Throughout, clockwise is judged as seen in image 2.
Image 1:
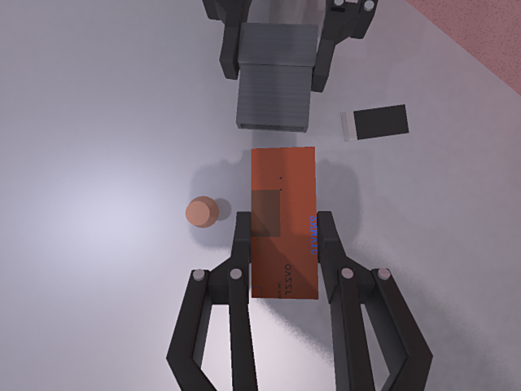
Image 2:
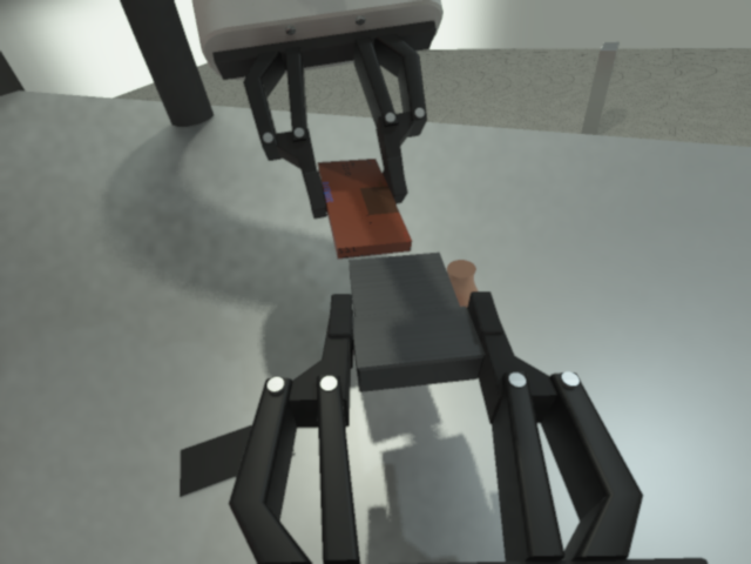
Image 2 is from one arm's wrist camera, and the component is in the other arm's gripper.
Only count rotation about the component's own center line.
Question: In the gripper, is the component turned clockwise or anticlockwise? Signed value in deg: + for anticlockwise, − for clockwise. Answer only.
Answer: -6

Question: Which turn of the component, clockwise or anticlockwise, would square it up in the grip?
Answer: Anticlockwise
